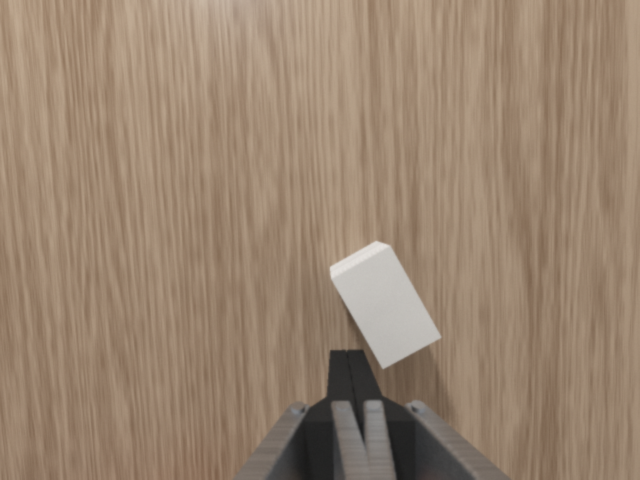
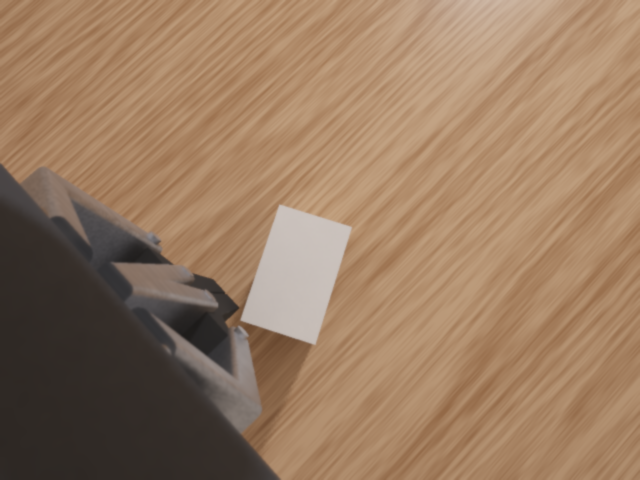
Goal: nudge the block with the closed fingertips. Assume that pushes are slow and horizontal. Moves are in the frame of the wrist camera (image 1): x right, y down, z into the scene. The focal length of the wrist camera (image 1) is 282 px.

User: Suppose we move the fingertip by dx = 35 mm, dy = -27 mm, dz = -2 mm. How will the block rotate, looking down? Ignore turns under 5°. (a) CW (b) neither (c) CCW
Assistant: c

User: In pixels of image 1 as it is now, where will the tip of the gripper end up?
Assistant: [416, 320]

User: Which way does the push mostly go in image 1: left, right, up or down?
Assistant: right

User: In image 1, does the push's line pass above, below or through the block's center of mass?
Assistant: Below it
